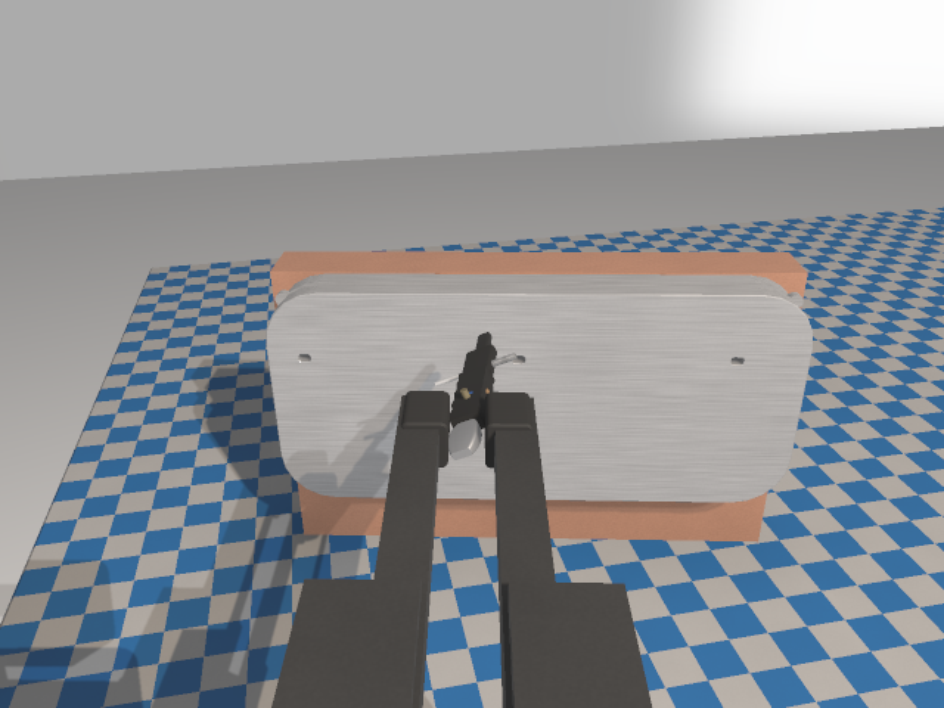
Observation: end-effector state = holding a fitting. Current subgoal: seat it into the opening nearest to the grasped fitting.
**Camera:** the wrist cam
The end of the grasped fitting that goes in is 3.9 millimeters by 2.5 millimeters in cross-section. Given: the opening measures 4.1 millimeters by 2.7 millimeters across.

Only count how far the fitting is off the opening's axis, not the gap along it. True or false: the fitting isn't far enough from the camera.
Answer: True

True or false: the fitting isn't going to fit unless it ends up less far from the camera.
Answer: False

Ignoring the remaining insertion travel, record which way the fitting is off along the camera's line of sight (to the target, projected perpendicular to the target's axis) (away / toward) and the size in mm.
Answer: Toward, 22.0 mm

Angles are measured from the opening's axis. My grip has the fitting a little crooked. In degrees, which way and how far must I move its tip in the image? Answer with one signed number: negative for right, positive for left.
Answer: 4°

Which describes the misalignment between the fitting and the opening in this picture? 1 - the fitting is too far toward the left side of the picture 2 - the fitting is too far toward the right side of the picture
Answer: 1

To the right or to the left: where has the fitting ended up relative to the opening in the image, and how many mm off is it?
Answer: To the left, 10.5 mm

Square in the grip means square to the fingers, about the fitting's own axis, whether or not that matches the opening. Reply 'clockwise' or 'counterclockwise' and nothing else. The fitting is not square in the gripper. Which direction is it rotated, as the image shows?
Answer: counterclockwise

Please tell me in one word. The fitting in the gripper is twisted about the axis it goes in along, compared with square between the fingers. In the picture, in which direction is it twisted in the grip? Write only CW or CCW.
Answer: CCW

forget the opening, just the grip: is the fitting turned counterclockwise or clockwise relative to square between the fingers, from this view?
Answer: counterclockwise

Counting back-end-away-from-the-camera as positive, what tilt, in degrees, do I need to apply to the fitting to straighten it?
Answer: -2 degrees

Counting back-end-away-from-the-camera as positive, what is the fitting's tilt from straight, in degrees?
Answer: 2 degrees
